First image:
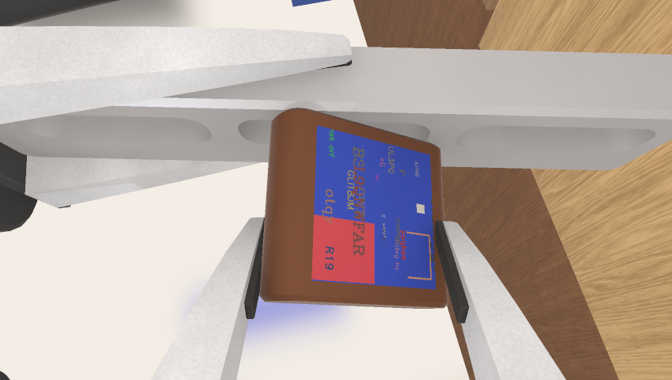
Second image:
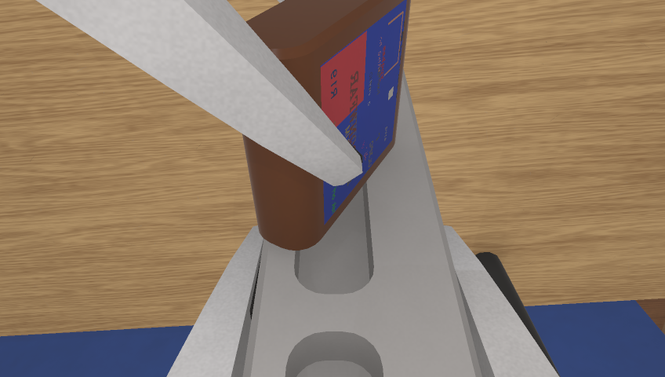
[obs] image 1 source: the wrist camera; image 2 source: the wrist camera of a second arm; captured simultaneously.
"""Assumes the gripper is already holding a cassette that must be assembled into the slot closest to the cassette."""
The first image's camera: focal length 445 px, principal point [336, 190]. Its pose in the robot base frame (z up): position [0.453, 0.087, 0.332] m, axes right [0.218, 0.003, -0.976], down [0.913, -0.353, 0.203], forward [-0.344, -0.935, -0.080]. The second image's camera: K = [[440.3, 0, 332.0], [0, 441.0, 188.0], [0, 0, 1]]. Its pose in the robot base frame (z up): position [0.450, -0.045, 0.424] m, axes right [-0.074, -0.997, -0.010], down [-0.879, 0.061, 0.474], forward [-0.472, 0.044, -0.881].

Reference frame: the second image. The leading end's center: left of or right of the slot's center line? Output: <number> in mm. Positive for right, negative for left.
0.0

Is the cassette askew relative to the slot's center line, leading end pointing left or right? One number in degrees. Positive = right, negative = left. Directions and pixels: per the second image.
0

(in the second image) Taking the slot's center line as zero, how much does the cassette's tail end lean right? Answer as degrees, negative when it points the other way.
0

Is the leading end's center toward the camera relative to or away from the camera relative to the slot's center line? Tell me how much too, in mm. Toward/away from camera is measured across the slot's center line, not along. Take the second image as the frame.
Away, 8.7 mm

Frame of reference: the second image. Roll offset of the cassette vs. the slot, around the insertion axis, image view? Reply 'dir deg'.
cw 30

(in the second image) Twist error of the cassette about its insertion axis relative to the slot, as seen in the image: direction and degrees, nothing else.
clockwise 30°

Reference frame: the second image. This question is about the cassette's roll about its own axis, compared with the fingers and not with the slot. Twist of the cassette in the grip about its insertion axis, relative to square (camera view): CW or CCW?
CW

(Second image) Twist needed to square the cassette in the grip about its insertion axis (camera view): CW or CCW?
CCW
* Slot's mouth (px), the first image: [334, 134]
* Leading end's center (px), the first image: [361, 135]
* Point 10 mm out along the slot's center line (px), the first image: [333, 164]
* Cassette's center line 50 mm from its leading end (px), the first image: [360, 297]
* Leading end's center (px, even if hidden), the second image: [334, 181]
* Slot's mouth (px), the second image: [333, 202]
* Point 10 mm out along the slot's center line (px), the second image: [333, 174]
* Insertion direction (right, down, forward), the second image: [0.00, 0.74, 0.67]
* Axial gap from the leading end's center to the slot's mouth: 0.2 mm
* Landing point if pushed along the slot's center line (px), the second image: [334, 181]
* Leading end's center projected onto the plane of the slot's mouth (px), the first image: [361, 135]

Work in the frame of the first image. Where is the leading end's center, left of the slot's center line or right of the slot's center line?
Right

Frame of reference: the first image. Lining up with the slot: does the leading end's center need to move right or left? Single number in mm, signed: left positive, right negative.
8.7
